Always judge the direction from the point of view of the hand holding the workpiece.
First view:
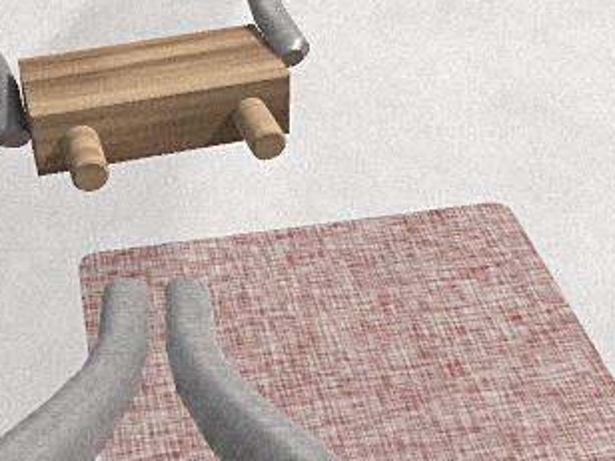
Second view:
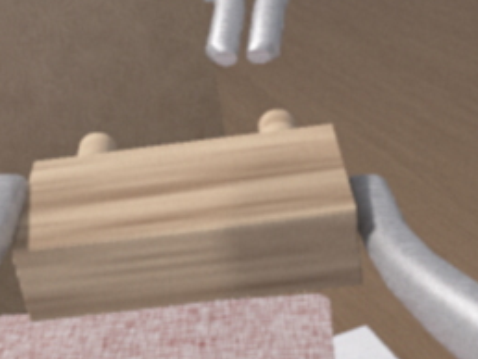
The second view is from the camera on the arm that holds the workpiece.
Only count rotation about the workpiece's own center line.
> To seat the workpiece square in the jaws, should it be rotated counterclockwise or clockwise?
Clockwise
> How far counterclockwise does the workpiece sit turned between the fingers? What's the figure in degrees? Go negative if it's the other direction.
+8
